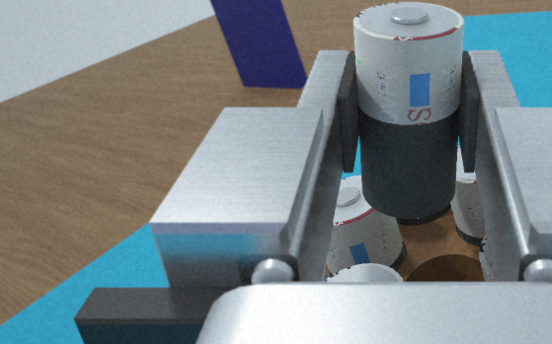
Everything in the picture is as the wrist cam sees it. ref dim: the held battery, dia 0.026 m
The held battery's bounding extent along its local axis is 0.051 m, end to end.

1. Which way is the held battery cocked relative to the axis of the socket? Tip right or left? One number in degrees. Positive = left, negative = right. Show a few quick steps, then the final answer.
Tip at [408, 187]
50 mm back along its center line: [408, 18]
If it were straight, that would be at [360, 18]
The difference has a component of 46.2 px right
At about 4.16 px/mm, that's 46.2 / 4.16 = 11.1 mm
Its back end leans asin(11.1 / 50) = 13° that way, so its tip points left
Answer: +13
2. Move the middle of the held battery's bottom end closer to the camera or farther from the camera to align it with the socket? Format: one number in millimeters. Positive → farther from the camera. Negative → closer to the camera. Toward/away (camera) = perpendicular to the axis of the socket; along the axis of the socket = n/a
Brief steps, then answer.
Tip at [408, 187], socket at [445, 286]
Gap along the axis ≈ 34.4 mm
Pushed straight in, it lands at [435, 281]
Its miss has a component of 7.4 px farther from the camera
Scale that way ≈ 2.46 px/mm
Offset = 7.4 / 2.46 = 3.0 mm
Answer: -3.0
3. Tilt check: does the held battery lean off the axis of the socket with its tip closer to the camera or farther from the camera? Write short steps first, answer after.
If it were straight, the held battery would be seen about 57° from end-on
It's seen about 51° from end-on
Its back end leans 57 - 51 = 6° closer to the camera, so its tip points farther from the camera
Answer: Farther
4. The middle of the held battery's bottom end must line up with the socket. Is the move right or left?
Right
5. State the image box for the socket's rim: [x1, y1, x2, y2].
[401, 254, 490, 323]
